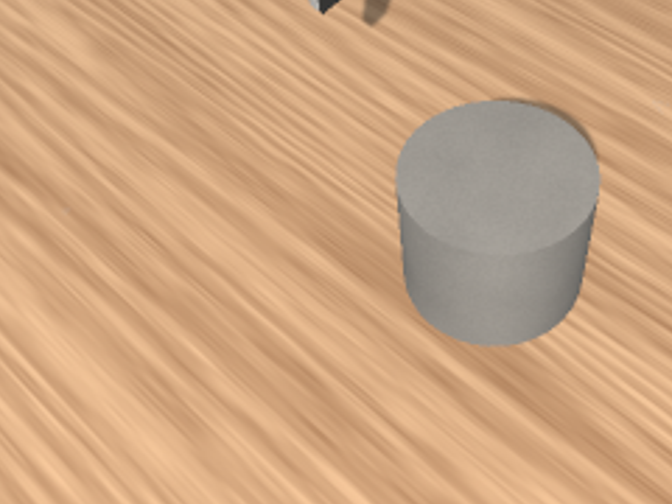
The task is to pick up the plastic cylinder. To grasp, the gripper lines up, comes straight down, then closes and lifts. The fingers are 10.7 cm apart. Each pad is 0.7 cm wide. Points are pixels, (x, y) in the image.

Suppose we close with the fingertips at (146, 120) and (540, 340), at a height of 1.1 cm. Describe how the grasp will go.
A finger catches its edge, and pushes it aside.
